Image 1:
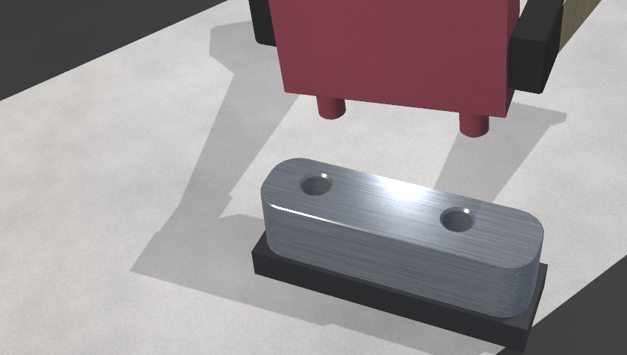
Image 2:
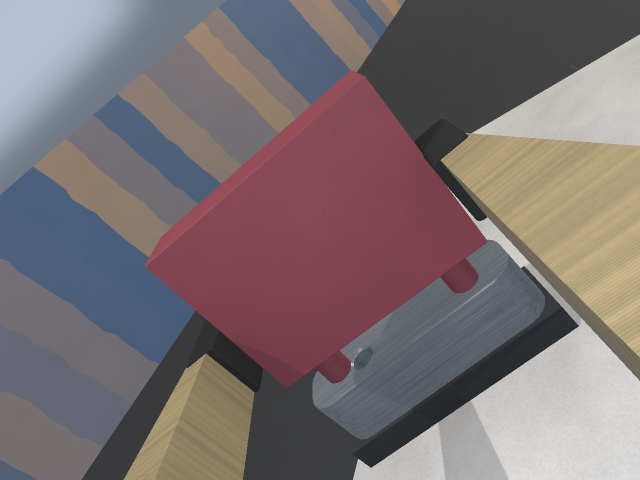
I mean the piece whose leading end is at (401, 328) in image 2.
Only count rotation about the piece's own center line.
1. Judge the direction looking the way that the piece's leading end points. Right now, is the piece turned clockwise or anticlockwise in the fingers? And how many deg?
3° anticlockwise

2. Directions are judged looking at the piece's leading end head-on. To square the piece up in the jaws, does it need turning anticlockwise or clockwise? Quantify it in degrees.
3° anticlockwise
